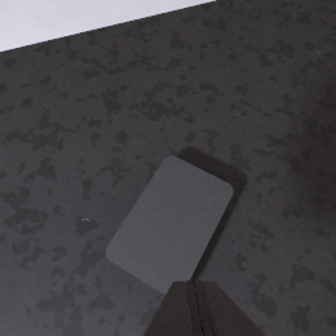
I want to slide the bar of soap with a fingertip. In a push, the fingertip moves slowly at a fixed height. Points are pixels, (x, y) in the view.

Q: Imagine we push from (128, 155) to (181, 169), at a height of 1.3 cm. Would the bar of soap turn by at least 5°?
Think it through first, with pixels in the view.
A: In the view, it goes mostly right.
The center of mass is at (172, 225).
The push's line passes above the center of mass.
Pushing right, above the center of mass, turns it clockwise.
Answer: Yes.
